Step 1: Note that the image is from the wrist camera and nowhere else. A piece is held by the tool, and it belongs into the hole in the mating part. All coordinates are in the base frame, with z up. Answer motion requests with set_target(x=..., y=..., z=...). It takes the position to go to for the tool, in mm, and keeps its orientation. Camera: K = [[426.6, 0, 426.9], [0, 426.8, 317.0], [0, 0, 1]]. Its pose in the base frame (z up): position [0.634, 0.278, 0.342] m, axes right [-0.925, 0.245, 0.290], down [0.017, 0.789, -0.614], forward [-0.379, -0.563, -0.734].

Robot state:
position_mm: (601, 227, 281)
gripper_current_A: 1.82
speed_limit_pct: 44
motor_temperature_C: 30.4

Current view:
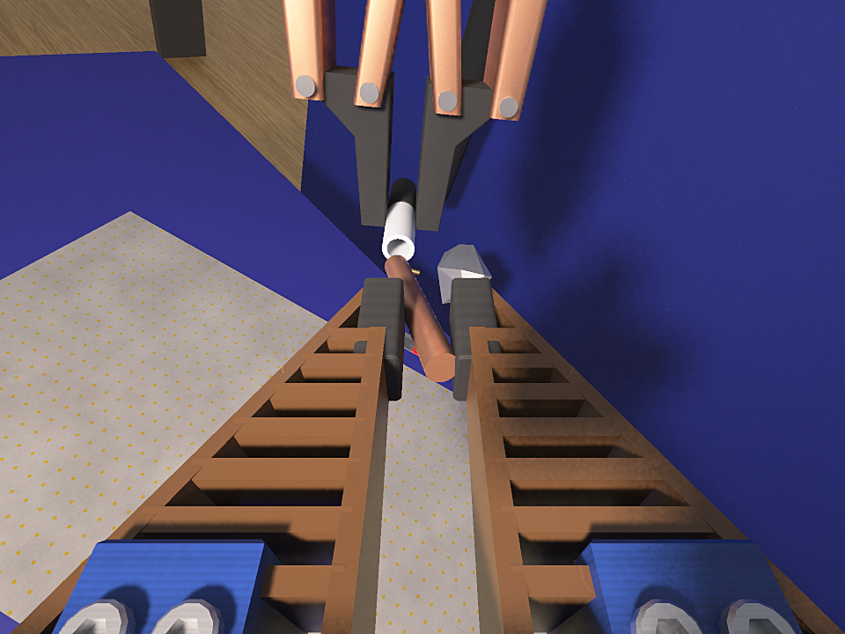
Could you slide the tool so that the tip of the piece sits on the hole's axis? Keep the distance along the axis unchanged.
set_target(x=601, y=227, z=280)

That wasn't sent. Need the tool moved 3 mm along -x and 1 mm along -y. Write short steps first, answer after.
Now at (601, 227, 281)
Move by (-3, -1, 0)
x: 601 - 3 = 598
y: 227 - 1 = 226
z: 281 + 0 = 281
Final answer: set_target(x=598, y=226, z=281)
